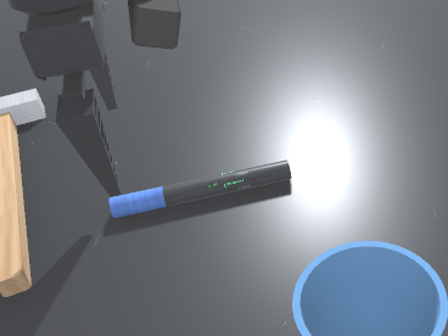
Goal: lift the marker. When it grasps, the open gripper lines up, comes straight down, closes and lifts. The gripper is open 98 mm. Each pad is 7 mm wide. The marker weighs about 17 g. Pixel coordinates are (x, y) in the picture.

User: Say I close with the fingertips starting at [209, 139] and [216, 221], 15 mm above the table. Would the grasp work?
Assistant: No.
